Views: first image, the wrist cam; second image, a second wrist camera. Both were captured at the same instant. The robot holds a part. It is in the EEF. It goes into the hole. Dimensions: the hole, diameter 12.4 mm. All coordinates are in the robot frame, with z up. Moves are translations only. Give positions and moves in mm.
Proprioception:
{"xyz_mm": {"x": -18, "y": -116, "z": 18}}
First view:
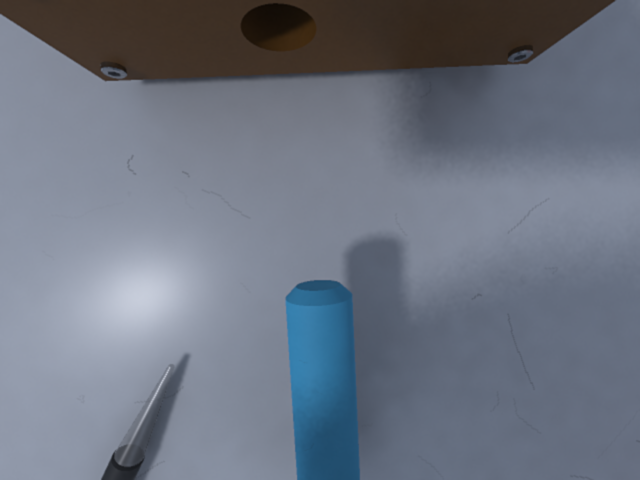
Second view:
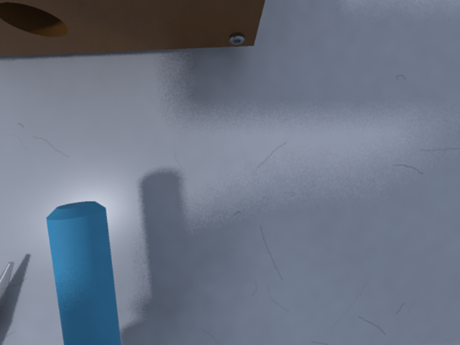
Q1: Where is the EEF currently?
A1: {"x": -18, "y": -116, "z": 18}
